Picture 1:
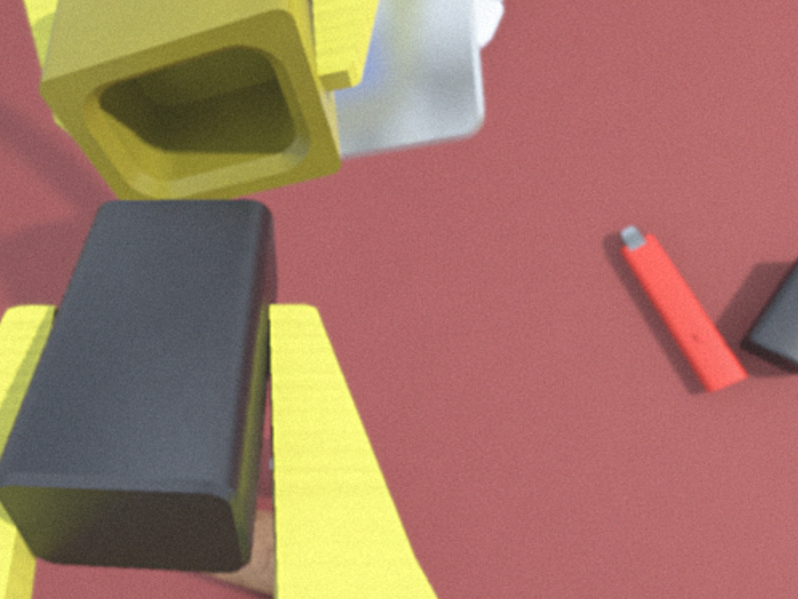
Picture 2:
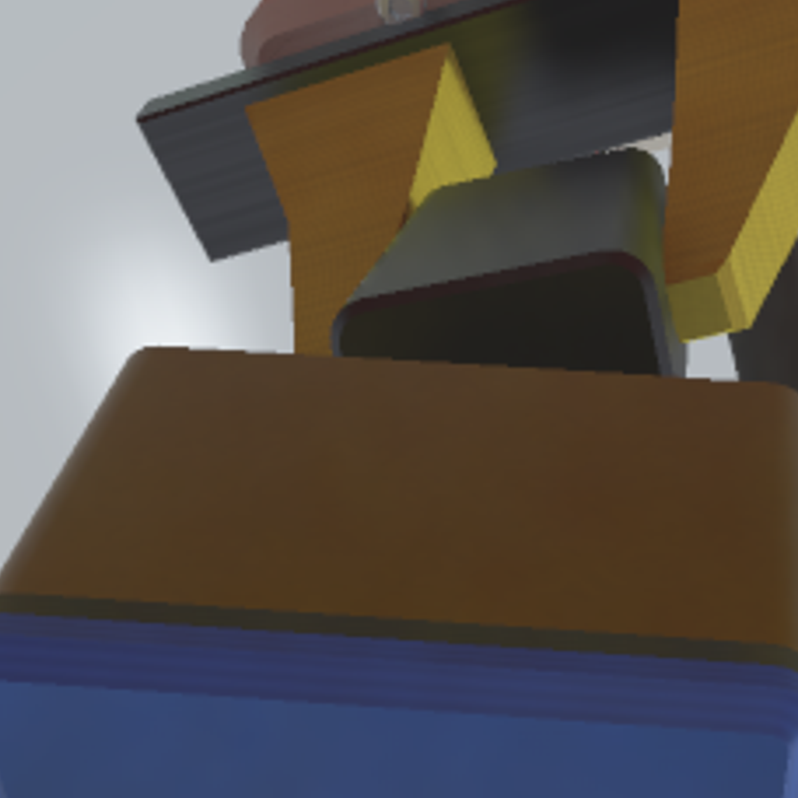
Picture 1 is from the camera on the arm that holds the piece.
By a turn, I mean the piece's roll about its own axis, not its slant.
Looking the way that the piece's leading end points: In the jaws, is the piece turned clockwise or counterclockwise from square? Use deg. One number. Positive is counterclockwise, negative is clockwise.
4.8

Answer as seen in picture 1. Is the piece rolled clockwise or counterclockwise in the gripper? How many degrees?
counterclockwise, 4.8°
